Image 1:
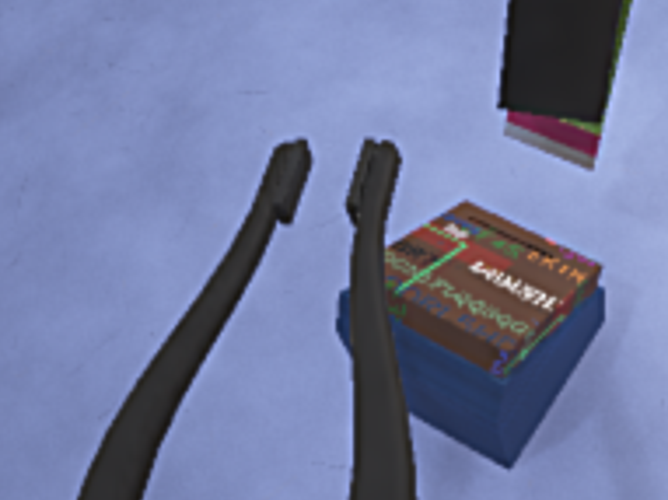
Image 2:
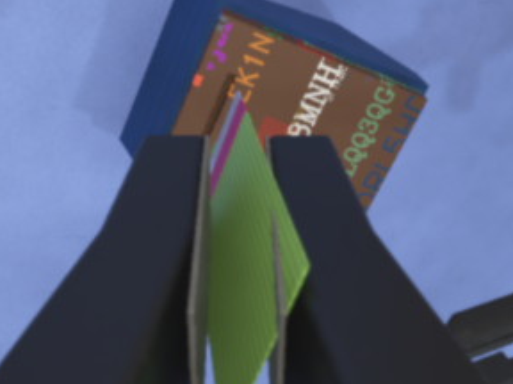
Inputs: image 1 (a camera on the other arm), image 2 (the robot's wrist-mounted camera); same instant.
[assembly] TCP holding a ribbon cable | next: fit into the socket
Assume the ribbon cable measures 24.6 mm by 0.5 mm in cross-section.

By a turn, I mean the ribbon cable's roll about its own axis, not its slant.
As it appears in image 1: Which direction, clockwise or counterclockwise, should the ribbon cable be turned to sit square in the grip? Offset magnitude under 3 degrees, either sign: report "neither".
counterclockwise

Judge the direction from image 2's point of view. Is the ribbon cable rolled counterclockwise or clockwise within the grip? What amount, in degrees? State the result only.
clockwise, 20 degrees

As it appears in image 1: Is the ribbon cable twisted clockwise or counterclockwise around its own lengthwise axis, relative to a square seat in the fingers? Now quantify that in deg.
clockwise, 20 degrees

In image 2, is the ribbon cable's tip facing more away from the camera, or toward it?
away
